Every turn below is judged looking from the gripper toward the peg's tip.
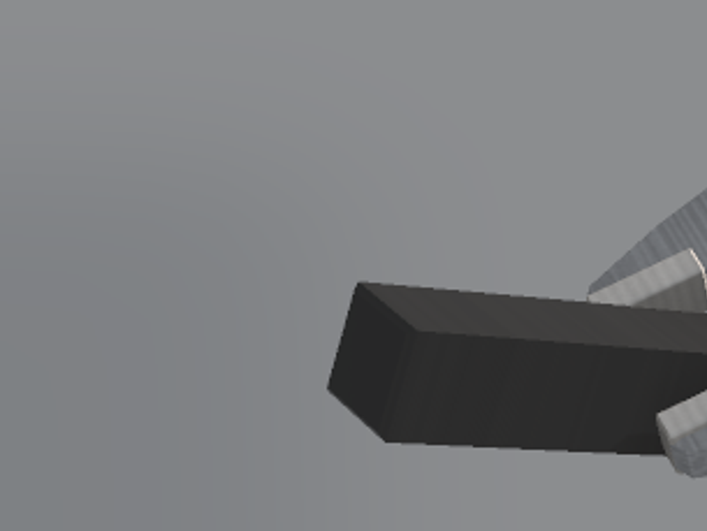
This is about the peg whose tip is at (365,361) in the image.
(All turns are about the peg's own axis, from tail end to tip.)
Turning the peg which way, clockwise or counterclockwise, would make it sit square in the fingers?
Counterclockwise
